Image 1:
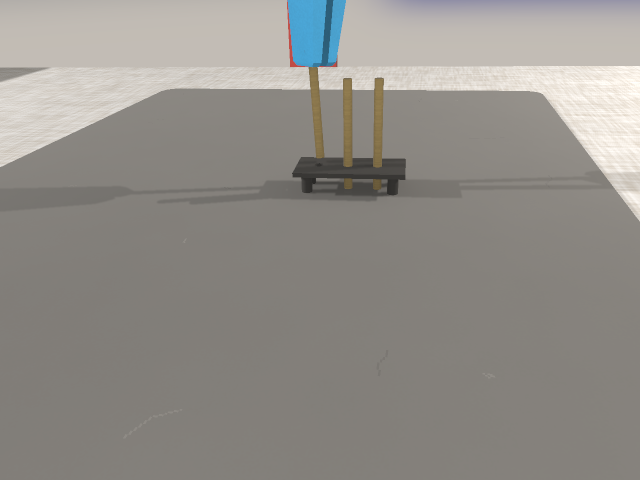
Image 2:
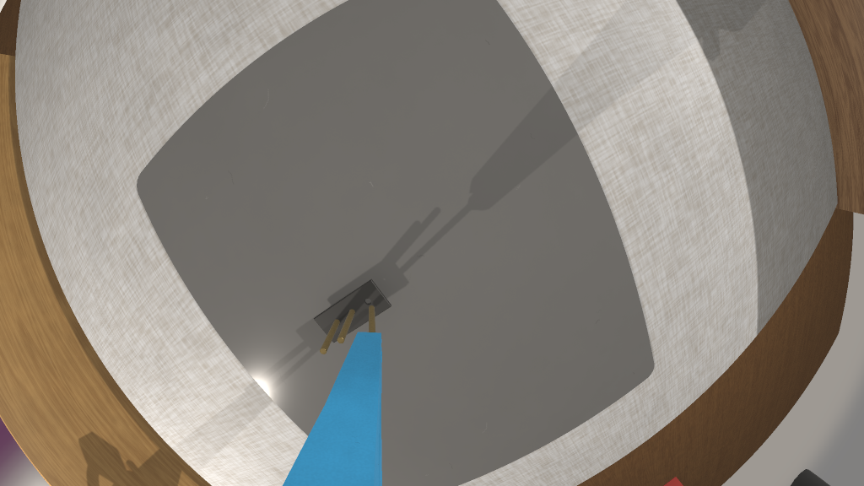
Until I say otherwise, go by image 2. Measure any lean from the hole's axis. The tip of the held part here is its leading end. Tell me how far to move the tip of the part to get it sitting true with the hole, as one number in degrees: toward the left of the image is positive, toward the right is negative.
-7.4°

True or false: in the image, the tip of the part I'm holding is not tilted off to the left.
False

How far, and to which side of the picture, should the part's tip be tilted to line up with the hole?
7.4° to the right

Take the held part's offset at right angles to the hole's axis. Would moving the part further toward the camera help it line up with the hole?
Yes

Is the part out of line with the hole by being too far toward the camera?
No

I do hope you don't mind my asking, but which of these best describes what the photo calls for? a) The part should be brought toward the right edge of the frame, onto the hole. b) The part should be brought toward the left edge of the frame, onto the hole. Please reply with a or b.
b

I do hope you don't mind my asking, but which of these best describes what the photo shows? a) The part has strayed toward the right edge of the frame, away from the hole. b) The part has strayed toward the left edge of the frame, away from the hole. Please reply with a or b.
a

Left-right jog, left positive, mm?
3.4 mm
